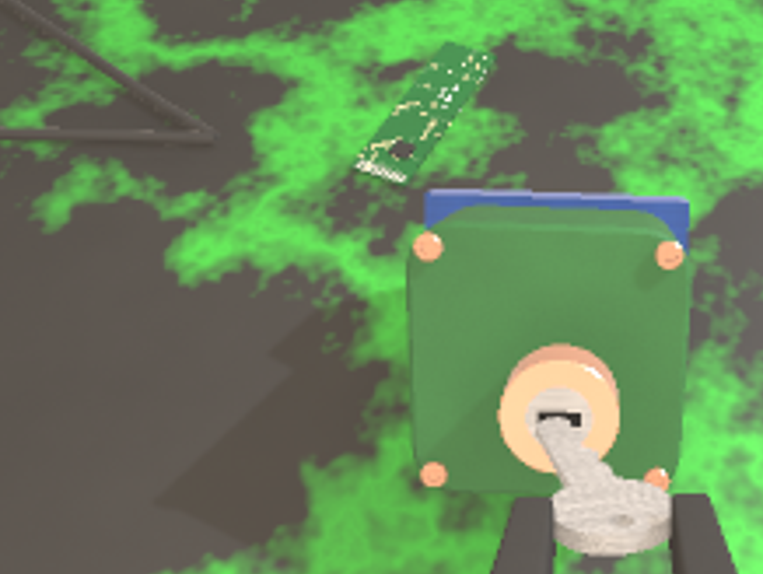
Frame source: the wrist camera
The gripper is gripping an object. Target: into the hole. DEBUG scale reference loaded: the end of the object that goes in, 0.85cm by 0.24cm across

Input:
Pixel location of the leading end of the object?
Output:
(553, 423)
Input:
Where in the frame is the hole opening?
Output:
(559, 418)
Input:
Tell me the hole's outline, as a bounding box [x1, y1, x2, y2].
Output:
[537, 411, 581, 426]
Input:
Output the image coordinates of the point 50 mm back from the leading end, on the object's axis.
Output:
(624, 535)
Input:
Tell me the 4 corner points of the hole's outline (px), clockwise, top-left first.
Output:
(537, 411), (581, 412), (580, 426), (537, 425)
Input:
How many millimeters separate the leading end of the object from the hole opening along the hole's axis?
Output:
8.6 mm
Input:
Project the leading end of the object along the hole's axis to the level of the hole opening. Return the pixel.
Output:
(555, 409)
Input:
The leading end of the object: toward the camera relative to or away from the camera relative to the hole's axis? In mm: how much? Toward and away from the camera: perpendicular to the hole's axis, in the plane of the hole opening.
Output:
Toward, 2.0 mm
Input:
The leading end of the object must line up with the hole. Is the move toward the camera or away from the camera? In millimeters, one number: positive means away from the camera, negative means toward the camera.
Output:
2.0
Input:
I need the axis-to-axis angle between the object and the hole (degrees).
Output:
15 degrees
